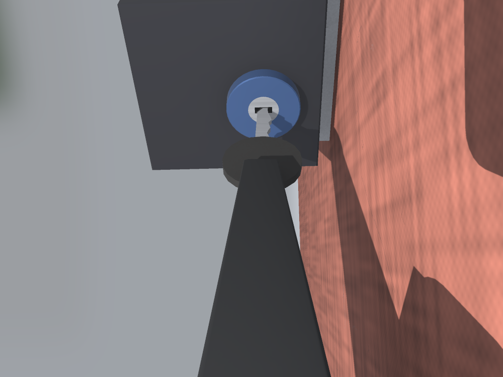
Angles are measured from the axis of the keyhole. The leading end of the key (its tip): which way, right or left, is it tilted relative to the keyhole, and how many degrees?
Right, 3°
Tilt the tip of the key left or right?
Left
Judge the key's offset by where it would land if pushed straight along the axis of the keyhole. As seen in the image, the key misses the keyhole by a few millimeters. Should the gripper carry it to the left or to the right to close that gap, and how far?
To the left, 0.7 mm
